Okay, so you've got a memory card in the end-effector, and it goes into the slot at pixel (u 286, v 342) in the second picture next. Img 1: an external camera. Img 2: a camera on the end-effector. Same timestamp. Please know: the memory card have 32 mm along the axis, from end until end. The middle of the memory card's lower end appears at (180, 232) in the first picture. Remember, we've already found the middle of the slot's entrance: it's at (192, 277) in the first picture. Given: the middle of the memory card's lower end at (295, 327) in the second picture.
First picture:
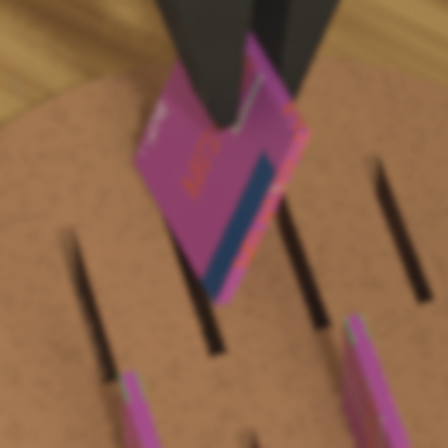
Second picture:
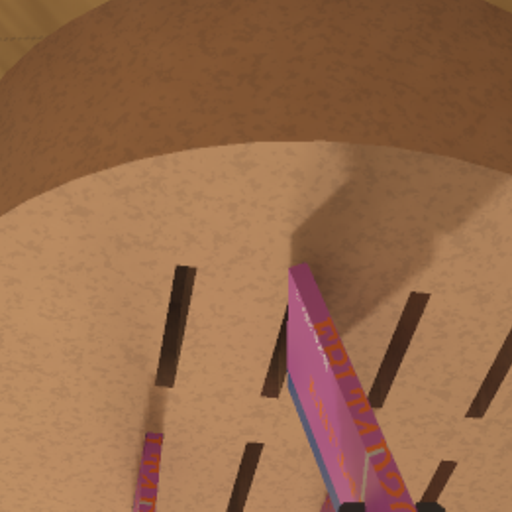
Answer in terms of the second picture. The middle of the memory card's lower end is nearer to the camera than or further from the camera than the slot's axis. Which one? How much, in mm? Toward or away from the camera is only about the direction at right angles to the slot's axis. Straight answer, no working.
5.7 mm nearer

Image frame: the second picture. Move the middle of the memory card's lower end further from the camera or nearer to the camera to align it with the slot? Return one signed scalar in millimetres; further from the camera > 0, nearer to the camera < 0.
5.7

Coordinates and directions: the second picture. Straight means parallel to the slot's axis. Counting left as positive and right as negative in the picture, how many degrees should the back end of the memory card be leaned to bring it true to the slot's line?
20°

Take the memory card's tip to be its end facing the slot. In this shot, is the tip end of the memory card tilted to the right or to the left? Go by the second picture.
It's tilted to the left.

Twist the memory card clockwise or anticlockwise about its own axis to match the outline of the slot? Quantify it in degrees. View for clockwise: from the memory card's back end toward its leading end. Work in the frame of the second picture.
10 deg clockwise

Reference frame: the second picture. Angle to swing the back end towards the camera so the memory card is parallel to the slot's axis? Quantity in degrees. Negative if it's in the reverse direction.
2

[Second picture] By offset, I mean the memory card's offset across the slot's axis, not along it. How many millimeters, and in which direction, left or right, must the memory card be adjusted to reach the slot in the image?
1.1 mm, left
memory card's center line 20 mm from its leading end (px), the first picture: (228, 126)
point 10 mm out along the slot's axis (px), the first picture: (190, 230)
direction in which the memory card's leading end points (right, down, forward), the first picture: [-0.39, 0.66, 0.64]
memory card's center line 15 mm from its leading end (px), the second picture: (344, 445)
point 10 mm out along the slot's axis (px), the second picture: (286, 419)
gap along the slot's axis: 1.9 mm
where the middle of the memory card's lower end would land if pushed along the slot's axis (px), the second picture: (295, 313)
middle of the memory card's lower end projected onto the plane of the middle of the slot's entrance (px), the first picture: (180, 240)

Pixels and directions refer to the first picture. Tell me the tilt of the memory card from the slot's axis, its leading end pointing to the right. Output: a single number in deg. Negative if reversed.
-19

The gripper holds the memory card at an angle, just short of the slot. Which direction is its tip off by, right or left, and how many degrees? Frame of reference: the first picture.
Left, 19 degrees

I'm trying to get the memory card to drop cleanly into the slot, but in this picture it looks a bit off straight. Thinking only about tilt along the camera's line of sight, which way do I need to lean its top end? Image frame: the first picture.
Toward the camera

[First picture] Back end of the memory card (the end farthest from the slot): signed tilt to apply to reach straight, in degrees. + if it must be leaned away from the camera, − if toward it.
-6°
